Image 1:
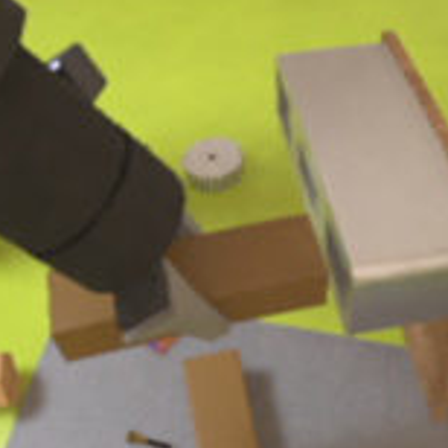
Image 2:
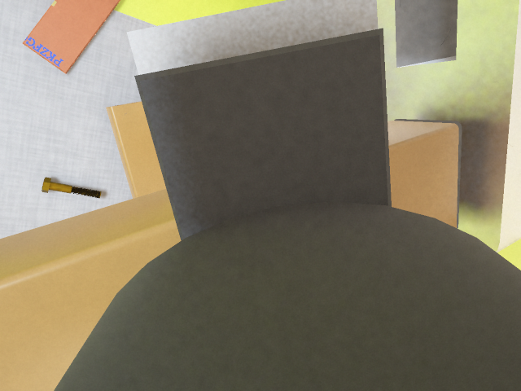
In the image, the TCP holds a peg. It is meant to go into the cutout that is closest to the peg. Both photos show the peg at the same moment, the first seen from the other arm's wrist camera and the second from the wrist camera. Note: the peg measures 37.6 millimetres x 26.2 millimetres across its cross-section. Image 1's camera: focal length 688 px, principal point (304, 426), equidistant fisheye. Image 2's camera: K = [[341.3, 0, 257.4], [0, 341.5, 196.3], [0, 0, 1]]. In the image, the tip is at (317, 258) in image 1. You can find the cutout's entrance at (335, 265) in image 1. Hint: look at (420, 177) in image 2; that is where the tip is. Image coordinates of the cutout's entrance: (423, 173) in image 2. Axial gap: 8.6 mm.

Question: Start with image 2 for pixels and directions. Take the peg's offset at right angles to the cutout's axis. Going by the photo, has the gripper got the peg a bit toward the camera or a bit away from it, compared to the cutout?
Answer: A bit toward the camera, 5.7 mm.
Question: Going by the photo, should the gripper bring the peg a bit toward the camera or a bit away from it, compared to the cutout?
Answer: A bit away from the camera, 5.7 mm.
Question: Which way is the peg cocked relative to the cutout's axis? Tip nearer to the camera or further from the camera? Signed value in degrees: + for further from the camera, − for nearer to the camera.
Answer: -1
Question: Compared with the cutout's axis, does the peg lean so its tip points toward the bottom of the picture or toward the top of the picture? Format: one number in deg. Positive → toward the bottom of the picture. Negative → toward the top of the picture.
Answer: -1
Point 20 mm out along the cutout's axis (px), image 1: (294, 272)
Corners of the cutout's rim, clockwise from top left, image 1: (326, 216), (347, 280), (344, 314), (325, 252)
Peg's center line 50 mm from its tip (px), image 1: (212, 280)
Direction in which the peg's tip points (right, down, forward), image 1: [0.97, -0.22, 0.09]
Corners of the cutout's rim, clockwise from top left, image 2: (392, 118), (462, 121), (458, 232), (395, 211)
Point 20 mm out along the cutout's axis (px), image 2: (384, 188)
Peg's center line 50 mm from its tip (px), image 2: (299, 226)
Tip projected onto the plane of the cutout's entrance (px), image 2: (437, 170)
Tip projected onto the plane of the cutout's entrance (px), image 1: (335, 255)
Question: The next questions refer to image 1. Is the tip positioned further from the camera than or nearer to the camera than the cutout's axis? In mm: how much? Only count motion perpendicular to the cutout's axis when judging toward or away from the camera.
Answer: Nearer, 3.2 mm
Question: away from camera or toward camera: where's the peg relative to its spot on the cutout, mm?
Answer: toward camera, 3.2 mm
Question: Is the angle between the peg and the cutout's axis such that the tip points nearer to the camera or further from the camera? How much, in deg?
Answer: 0 degrees
